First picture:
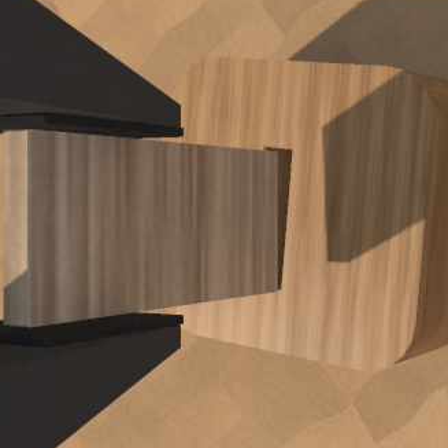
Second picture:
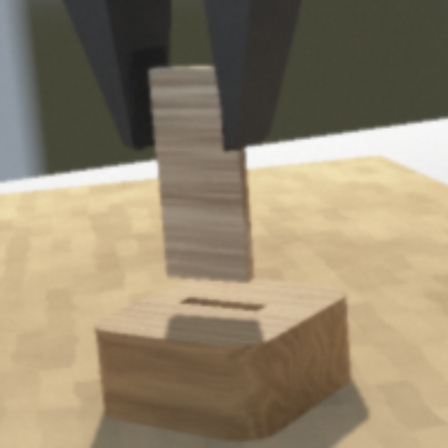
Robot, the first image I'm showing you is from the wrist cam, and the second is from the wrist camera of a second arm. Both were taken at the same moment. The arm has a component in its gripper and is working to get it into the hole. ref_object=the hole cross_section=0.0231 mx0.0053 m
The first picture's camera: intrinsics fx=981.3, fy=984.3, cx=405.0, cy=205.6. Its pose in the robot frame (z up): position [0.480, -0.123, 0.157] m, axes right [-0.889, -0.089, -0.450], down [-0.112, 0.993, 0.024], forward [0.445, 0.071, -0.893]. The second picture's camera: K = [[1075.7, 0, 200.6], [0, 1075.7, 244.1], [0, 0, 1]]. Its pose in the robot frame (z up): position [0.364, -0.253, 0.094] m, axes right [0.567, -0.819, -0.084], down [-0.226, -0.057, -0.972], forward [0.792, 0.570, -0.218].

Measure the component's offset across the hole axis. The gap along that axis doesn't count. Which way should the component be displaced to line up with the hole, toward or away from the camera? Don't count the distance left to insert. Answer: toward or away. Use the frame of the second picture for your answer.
away

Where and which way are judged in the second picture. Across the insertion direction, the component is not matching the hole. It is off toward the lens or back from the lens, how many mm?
Toward the lens, 4 mm.

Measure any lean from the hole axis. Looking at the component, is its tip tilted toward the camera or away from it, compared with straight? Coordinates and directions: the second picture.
away

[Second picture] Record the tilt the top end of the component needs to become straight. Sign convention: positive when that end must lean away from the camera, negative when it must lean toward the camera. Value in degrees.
2°

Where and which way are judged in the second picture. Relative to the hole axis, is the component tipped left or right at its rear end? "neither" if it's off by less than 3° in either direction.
neither

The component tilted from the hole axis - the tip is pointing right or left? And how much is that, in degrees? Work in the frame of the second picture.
left, 1°

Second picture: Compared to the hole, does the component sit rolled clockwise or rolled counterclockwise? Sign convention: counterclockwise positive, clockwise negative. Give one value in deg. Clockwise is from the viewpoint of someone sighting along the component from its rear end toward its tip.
6

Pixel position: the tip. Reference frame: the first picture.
[267, 221]

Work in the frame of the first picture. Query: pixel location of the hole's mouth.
[272, 217]

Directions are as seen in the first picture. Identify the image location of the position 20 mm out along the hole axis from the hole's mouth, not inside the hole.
[195, 222]

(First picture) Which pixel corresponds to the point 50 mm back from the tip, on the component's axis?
[16, 228]

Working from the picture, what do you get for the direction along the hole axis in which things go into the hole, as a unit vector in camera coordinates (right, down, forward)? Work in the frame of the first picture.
[0.45, -0.02, 0.89]

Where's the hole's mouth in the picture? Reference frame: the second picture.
[221, 304]

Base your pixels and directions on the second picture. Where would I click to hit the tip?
[210, 278]

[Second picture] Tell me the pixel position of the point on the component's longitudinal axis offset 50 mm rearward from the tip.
[194, 68]

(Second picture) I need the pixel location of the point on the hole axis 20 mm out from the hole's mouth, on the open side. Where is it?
[215, 224]

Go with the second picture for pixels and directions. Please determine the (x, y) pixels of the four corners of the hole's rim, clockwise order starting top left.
[177, 302], [189, 297], [267, 305], [256, 311]

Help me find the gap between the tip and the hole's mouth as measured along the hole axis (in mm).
8 mm

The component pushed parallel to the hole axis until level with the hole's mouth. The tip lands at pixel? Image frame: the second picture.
[212, 308]

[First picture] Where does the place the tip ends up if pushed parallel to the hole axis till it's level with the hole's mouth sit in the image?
[294, 219]

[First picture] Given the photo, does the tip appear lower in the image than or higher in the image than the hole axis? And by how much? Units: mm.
lower, 1 mm
